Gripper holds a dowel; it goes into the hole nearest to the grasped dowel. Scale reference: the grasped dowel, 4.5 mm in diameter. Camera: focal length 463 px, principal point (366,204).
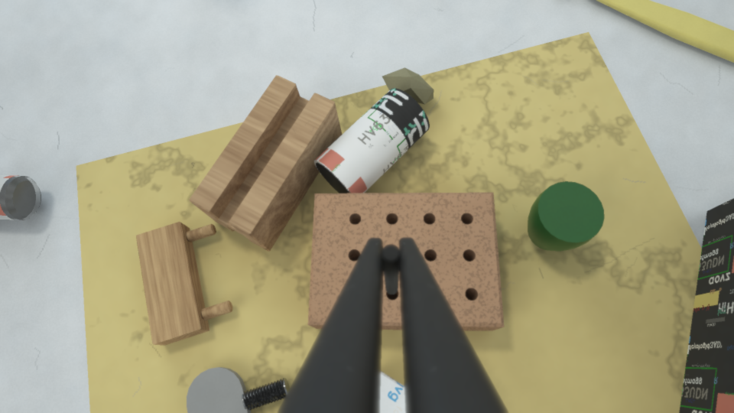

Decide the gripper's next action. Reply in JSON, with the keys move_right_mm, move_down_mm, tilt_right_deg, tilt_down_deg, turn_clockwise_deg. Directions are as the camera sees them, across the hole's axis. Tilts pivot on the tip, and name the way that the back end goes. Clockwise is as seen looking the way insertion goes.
{"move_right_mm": 0.2, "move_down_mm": 0.0, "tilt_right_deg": 0, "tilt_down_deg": 0, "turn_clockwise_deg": 0}
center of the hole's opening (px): (392,293)
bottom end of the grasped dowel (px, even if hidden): (391,288)
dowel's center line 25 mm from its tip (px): (391,276)
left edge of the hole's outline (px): (386,293)
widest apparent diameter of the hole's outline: 13 px
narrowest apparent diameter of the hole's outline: 12 px
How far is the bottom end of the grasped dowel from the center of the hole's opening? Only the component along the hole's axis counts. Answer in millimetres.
Hard to tell from nearly end-on: probably 10 to 29 mm. A look from the side would help.
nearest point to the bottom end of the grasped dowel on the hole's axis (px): (392,288)
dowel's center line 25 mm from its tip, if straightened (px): (391,276)
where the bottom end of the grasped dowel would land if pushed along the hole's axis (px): (392,293)
